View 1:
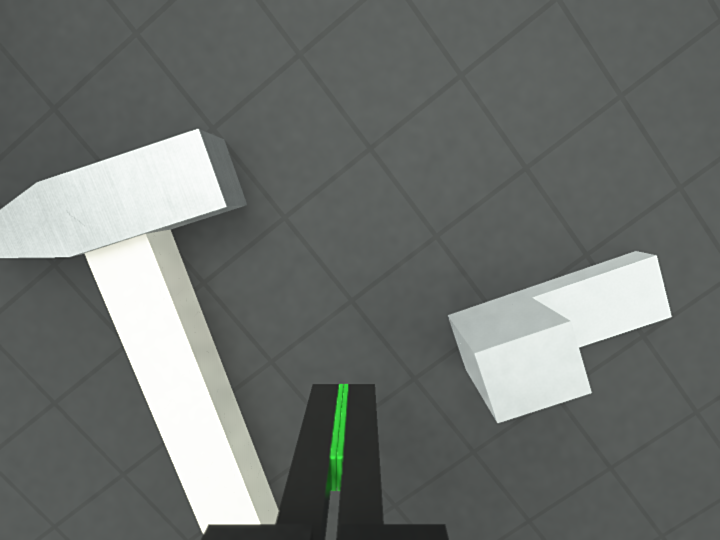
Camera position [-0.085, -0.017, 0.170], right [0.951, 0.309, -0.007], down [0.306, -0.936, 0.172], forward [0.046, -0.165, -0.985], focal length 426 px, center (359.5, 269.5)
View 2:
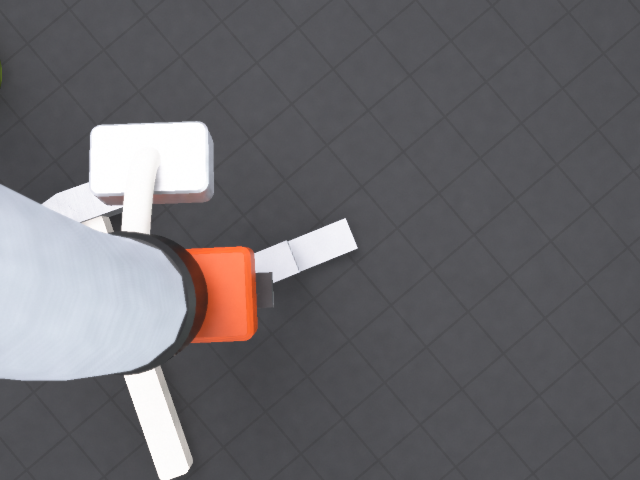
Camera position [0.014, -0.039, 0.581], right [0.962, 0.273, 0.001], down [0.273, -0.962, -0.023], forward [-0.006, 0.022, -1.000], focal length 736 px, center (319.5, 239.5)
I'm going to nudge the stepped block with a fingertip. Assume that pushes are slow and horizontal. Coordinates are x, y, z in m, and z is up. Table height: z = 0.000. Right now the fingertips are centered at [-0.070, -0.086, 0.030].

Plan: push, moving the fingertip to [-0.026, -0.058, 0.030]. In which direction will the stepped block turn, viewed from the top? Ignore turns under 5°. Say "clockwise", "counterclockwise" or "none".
none
